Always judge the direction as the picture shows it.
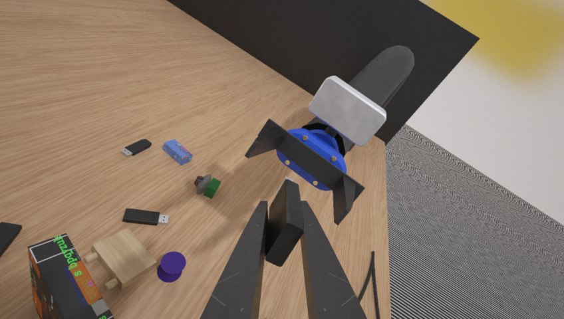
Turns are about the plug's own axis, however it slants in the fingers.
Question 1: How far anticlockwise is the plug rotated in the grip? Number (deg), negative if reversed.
-28
